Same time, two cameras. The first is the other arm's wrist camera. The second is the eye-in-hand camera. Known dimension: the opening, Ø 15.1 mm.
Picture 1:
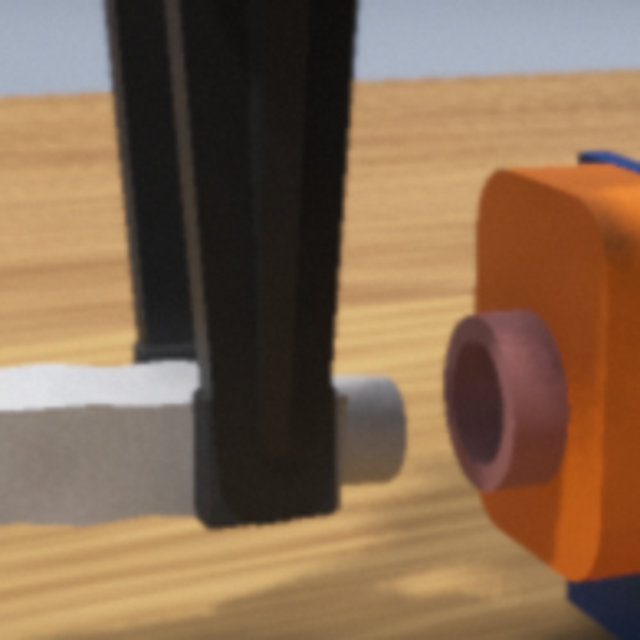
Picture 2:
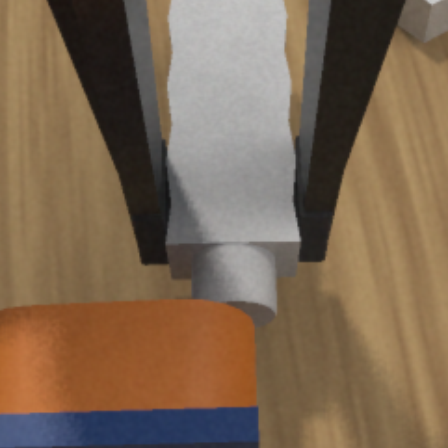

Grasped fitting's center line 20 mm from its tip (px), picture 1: [228, 435]

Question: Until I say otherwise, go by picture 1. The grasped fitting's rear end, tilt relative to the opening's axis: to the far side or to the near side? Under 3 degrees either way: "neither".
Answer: neither

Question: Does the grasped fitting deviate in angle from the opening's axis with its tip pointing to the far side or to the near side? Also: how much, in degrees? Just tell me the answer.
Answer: Far side, 1.2 degrees
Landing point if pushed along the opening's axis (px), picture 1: [431, 424]
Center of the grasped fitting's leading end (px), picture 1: [387, 429]

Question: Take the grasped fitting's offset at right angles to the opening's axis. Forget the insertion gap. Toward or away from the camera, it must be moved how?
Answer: Toward the camera

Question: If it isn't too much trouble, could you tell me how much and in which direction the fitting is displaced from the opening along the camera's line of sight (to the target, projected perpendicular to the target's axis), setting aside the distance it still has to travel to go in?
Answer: 15.2 mm away from the camera
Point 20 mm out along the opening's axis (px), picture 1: [314, 419]
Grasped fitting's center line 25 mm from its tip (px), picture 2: [231, 176]
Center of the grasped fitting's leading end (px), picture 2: [234, 316]
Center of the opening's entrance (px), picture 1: [477, 403]
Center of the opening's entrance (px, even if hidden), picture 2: [139, 336]
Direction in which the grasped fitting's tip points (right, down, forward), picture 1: [0.87, -0.01, 0.49]
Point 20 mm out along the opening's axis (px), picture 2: [142, 220]
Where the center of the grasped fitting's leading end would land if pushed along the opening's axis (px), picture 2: [235, 350]

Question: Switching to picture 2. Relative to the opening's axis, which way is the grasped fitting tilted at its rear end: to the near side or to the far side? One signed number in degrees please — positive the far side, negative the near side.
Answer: -3.7

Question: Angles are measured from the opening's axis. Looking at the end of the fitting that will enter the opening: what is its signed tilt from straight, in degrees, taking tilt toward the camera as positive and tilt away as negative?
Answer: -3.7°
